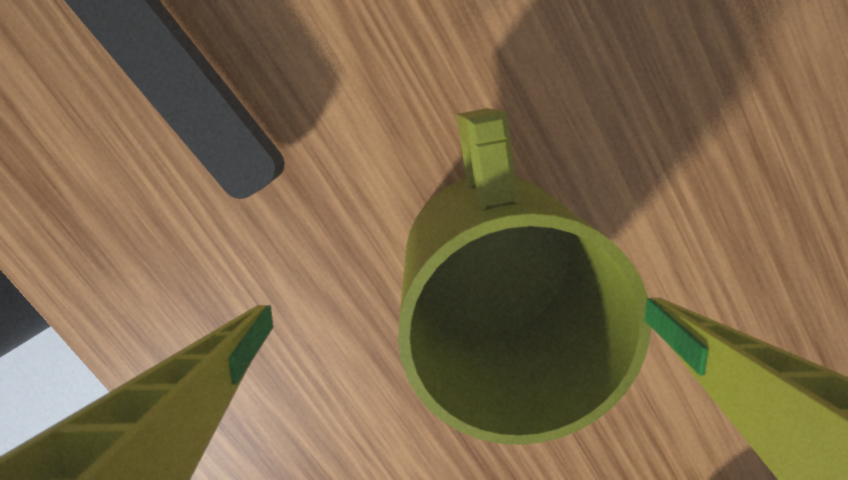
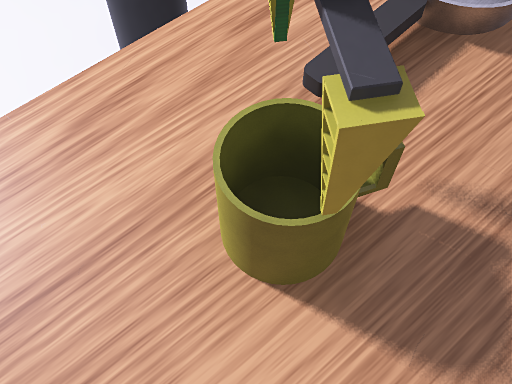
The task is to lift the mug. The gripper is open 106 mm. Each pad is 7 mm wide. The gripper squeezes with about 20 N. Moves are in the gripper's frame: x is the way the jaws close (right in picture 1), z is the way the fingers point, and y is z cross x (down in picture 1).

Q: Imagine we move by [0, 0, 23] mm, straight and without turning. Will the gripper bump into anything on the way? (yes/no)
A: yes

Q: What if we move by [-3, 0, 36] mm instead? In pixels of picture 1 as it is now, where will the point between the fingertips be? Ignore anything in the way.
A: [442, 271]

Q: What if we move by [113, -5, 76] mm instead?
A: [709, 224]

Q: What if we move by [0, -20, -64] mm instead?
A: [491, 368]

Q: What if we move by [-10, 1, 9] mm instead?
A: [422, 303]

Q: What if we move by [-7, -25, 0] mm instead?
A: [431, 228]

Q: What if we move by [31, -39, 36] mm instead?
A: [545, 156]

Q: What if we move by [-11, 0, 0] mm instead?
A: [420, 314]
